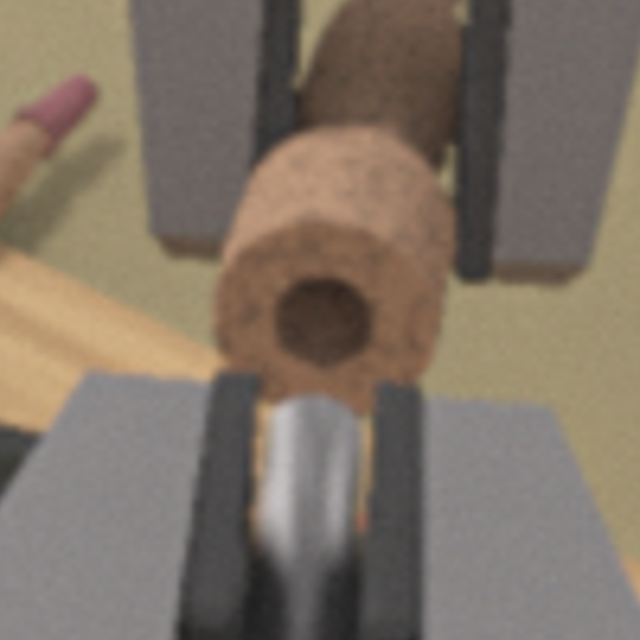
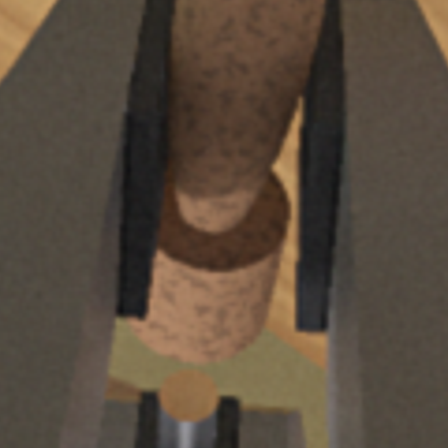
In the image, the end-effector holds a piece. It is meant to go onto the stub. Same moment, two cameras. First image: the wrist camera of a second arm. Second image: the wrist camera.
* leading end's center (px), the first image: (323, 321)
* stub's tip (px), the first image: (313, 442)
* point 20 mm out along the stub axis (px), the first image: (326, 274)
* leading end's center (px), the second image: (194, 297)
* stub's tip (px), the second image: (188, 395)
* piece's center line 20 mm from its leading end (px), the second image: (224, 141)
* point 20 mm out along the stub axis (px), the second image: (196, 251)
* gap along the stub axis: 13.9 mm
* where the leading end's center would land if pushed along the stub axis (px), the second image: (189, 395)
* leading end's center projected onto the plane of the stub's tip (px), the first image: (314, 443)
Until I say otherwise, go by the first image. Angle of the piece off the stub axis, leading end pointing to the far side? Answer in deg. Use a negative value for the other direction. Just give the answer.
+1
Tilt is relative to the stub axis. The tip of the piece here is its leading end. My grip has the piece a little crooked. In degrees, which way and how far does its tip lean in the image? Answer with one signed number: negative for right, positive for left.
5°
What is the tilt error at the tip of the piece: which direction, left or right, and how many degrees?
Left, 5°
